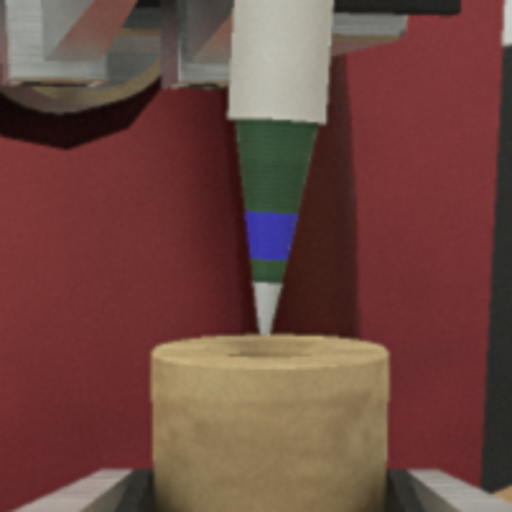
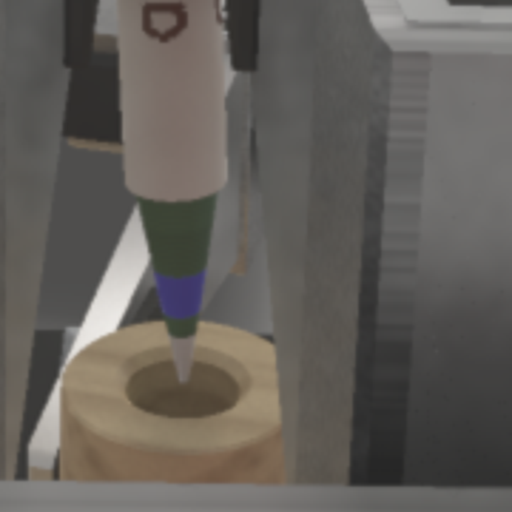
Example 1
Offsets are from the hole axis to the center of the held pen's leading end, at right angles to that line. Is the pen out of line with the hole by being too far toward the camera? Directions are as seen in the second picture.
Yes
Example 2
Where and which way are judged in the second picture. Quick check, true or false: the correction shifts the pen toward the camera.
False
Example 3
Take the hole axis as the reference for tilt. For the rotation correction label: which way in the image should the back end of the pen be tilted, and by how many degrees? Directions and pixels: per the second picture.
Right, 3.5°
